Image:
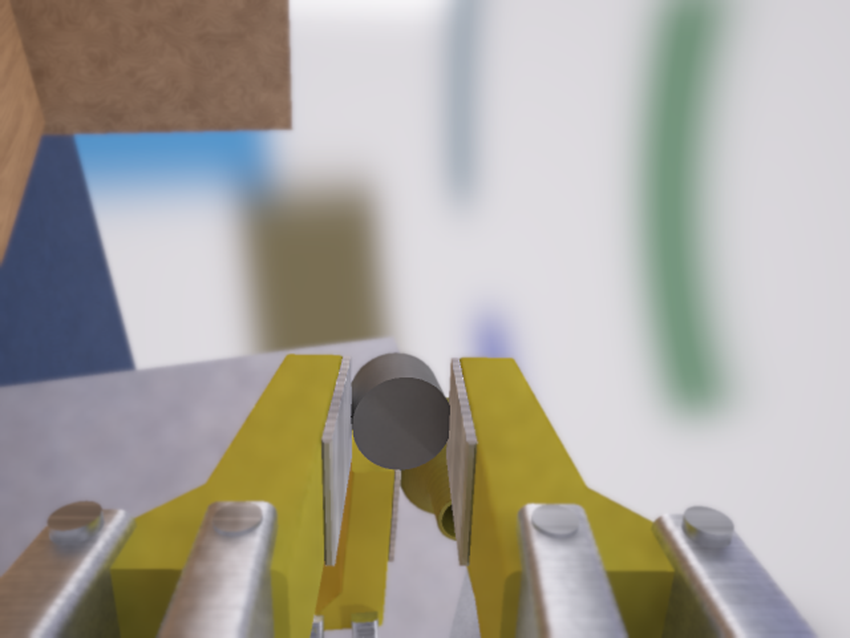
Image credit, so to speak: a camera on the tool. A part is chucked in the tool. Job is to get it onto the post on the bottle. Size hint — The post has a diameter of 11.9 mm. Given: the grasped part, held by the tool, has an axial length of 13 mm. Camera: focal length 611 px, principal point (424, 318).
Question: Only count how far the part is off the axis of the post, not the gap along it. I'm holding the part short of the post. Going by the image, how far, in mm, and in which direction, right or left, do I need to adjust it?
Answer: 6.1 mm, right
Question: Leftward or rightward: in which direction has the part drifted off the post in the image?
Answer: Leftward
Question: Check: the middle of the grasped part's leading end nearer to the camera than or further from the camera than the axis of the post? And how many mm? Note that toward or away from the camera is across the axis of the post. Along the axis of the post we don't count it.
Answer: Nearer, 34.1 mm
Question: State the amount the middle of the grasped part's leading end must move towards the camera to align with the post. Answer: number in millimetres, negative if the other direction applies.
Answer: -34.1
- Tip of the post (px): (464, 518)
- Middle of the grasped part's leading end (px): (394, 394)
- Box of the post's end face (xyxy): [437, 495, 490, 541]
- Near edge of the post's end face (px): (457, 496)
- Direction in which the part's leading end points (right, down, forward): [-0.16, -0.28, 0.95]
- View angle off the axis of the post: 39°
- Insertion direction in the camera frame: [-0.15, -0.31, 0.94]
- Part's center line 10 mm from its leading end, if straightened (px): (400, 419)
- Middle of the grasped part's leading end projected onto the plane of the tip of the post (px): (393, 390)
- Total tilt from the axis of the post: 2°
